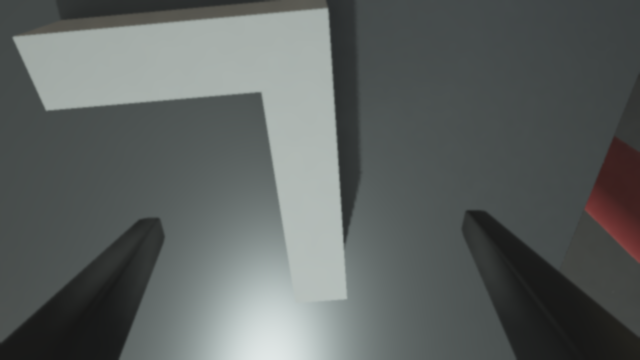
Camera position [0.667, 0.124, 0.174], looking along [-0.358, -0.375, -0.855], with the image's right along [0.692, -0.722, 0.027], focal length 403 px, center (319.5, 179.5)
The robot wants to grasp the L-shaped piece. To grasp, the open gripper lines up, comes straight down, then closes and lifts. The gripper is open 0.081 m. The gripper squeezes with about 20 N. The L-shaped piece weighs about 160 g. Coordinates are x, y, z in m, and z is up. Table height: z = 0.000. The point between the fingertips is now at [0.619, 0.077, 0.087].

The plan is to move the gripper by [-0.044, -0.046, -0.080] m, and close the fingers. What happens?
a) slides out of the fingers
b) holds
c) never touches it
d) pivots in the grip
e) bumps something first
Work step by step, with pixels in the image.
Open fingertips: [240, 230] and [395, 226]
Their height above the table: 0.007 m
Way in: clear.
The fingers overlap it by 0.024 m from their tips.
Width at the pads: 0.026 m
Once gripped, the pads press on it about 5° from head-on.
Weight: about 160 g
Center of mass: [258, 130], 0.064 m horizontally from the middle of where it's gripped
The pads can hold that.
Answer: b

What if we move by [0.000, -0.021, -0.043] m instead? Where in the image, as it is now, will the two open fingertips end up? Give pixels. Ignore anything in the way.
[245, 186] and [457, 181]

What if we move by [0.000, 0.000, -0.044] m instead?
[200, 152] and [423, 148]
